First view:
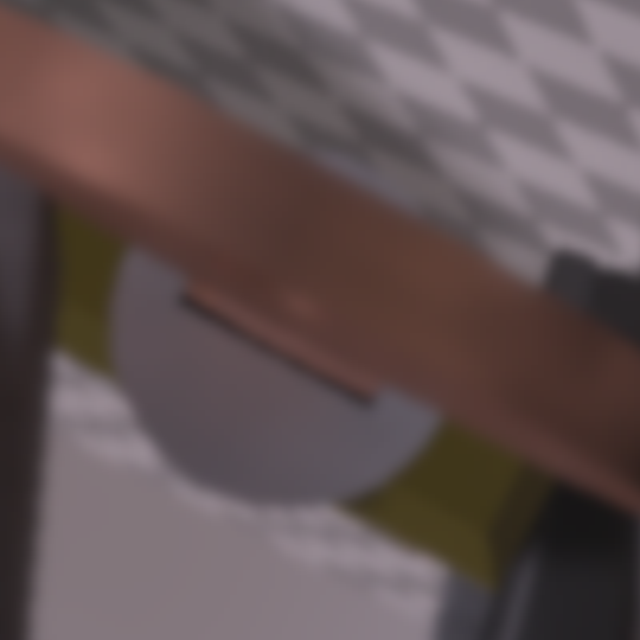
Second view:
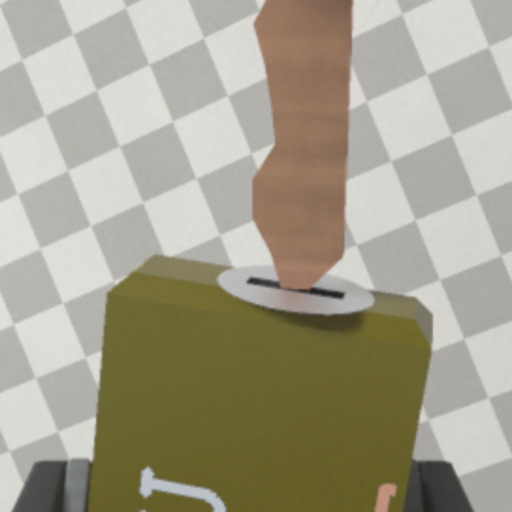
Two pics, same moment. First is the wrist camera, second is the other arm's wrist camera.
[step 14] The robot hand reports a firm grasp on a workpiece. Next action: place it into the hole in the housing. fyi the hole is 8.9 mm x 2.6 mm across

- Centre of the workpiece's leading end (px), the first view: x=289, y=327
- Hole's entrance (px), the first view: x=288, y=327
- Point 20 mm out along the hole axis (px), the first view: x=348, y=329
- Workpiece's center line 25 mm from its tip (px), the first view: x=291, y=293
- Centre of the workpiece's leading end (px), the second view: x=296, y=285
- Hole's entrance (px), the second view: x=295, y=288
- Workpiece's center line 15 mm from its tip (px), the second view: x=300, y=117
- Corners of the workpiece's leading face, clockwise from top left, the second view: x=284, y=282, x=311, y=283, x=308, y=289, x=281, y=287
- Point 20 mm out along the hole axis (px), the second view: x=327, y=62
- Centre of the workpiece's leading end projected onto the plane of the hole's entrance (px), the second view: x=295, y=288
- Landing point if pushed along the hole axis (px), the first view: x=288, y=327

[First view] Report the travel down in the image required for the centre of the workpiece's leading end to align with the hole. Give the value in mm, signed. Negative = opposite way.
0.0

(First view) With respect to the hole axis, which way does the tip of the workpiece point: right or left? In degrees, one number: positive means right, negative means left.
6

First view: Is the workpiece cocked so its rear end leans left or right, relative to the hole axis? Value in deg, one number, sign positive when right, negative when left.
-6

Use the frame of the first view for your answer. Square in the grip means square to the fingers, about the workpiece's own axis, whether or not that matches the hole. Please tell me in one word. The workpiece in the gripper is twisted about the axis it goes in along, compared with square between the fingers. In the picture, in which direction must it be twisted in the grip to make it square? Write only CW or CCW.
CCW

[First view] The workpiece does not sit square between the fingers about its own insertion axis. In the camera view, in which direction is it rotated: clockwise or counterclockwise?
Clockwise

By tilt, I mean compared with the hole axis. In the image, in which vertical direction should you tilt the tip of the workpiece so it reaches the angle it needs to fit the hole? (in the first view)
Up
